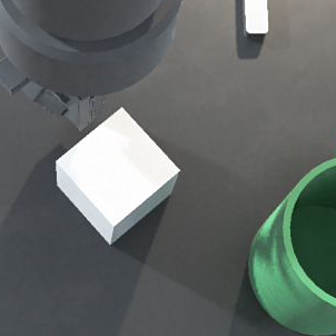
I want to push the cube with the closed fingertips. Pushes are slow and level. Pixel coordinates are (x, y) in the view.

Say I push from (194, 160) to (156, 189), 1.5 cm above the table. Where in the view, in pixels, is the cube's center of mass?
(115, 178)

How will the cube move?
It slides, and turns clockwise by about 15° (seen from above).
